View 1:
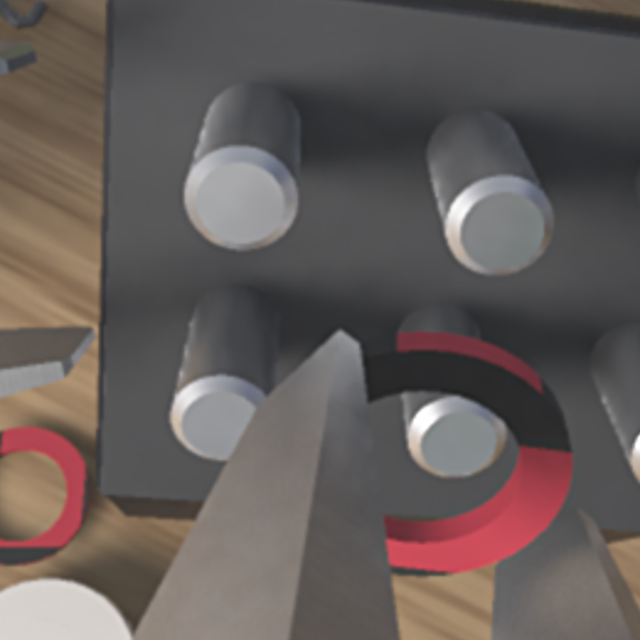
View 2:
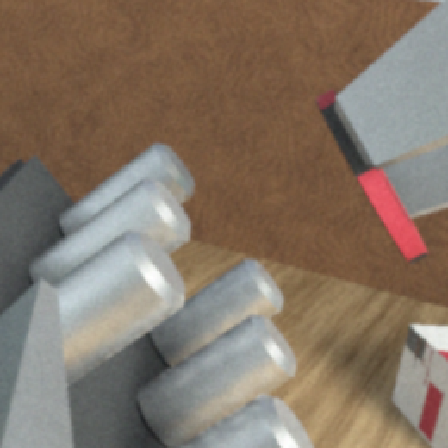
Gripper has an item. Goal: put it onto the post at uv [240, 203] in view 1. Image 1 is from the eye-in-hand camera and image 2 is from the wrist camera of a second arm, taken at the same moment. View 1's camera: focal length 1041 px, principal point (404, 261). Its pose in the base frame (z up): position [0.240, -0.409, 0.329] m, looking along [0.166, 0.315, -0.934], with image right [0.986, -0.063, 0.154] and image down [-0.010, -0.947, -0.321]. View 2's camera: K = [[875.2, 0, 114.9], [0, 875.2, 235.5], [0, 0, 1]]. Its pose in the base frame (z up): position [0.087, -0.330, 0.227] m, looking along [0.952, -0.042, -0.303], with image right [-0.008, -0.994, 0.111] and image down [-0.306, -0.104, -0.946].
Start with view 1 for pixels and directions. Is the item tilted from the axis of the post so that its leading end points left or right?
Right
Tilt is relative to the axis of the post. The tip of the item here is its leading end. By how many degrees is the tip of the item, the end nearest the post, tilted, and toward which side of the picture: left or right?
4.3° to the right
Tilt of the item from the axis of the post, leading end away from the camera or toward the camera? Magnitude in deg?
Toward, 4.8 deg
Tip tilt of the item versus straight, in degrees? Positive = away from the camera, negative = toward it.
-4.8°
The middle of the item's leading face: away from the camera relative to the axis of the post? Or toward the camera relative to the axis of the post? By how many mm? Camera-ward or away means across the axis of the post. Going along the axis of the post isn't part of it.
Away, 20.6 mm
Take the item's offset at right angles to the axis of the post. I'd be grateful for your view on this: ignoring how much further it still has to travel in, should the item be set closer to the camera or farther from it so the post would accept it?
closer
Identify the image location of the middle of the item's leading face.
(421, 450)
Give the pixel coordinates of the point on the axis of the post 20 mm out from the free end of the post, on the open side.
(230, 259)
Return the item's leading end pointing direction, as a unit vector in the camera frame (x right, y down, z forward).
[0.01, -0.51, 0.86]
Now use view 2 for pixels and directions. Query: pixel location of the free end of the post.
(162, 262)
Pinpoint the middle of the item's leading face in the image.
(362, 180)
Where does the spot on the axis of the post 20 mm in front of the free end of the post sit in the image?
(249, 201)
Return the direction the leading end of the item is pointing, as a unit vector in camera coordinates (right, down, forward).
[-0.82, 0.48, 0.31]
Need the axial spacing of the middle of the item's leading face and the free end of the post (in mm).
38.0 mm
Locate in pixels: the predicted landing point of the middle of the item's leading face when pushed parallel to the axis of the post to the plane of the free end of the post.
(217, 280)
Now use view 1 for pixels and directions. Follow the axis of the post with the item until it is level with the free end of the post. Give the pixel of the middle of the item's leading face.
(402, 315)
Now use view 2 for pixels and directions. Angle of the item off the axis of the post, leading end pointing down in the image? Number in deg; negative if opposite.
-6.0
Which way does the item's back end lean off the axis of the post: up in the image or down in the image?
Down
